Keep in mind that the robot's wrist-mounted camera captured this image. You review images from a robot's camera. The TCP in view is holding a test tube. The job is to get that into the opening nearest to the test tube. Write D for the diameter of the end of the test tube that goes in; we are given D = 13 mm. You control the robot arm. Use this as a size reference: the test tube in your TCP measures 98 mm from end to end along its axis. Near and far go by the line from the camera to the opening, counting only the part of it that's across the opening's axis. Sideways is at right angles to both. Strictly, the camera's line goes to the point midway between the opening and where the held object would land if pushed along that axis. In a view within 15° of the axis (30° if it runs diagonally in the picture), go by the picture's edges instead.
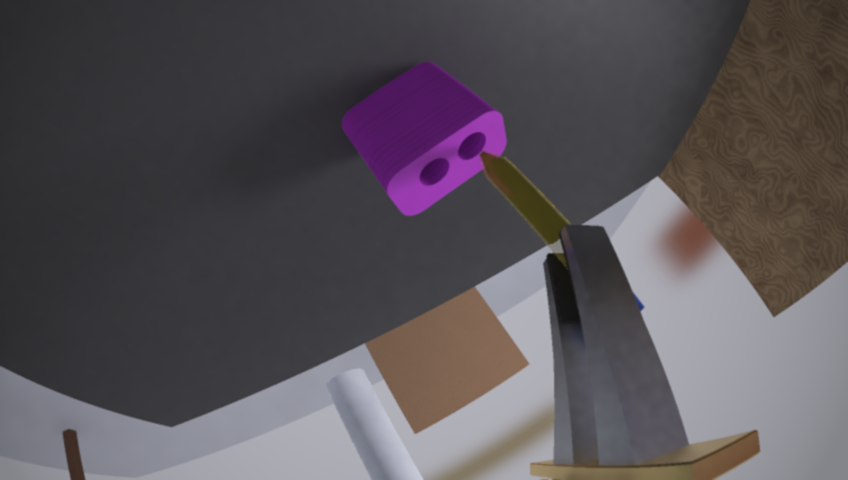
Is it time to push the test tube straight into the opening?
Yes. It's lined up and straight, so push it straight in.
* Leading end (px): (481, 152)
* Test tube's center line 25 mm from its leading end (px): (514, 186)
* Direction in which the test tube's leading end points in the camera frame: [-0.49, -0.72, 0.49]
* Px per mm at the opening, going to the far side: 1.2
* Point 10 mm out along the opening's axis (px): (484, 158)
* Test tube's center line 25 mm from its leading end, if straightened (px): (514, 186)
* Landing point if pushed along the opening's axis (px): (474, 145)
